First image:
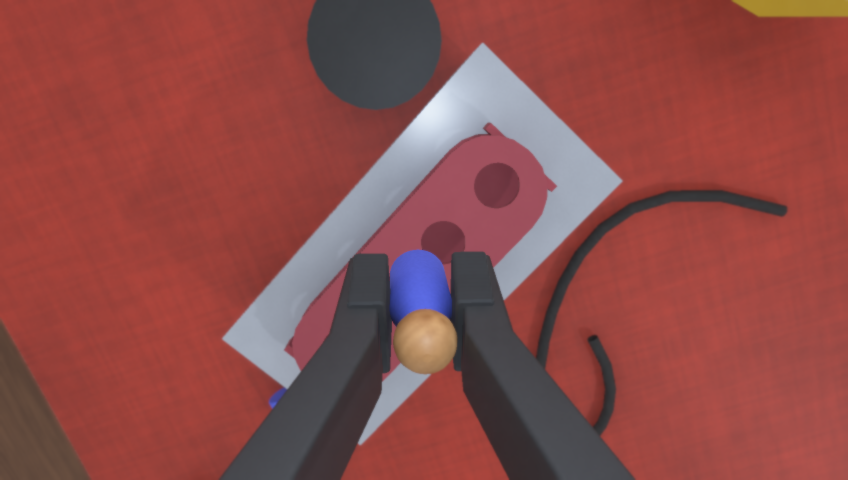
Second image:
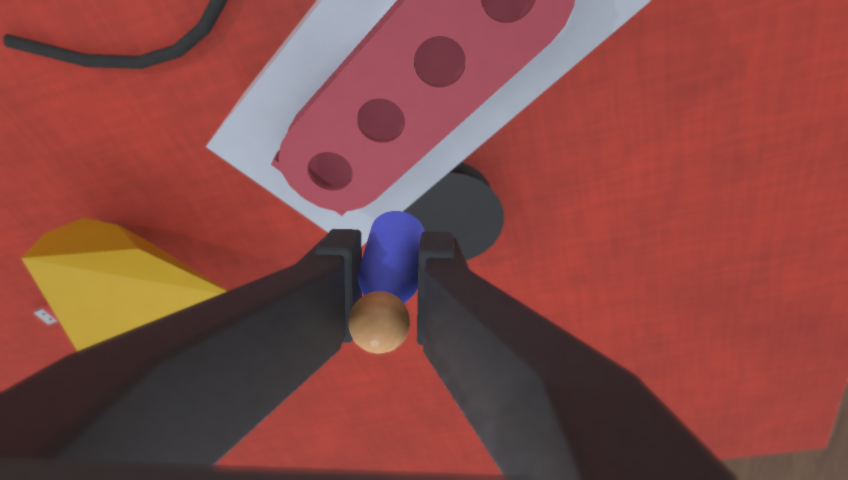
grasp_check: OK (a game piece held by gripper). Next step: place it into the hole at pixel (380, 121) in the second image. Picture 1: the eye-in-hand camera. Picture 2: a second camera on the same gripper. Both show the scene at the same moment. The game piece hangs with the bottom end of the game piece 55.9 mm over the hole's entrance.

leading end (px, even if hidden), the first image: (417, 274)
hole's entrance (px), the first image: (443, 242)
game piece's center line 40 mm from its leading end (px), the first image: (426, 352)
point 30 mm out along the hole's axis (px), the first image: (447, 265)
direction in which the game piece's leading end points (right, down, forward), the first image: [-0.06, -0.33, 0.94]
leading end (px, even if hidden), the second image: (397, 233)
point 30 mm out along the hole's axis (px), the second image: (371, 166)
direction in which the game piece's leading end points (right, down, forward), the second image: [0.07, -0.55, 0.83]
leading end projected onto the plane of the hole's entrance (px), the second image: (408, 135)
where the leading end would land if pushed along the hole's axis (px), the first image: (417, 229)
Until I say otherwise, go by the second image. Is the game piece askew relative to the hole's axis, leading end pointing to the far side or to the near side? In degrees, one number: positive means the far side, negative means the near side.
5
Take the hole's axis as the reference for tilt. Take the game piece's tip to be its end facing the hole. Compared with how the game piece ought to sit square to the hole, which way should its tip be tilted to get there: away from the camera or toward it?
Toward it
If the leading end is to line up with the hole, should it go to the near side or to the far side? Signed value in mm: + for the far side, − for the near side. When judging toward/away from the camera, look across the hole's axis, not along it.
-3.7
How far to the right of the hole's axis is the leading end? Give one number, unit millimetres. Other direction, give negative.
10.4
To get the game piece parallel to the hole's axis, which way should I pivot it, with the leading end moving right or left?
left
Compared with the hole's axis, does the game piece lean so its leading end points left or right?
right
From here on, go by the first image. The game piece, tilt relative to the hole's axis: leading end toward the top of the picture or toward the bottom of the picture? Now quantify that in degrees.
up, 5 degrees
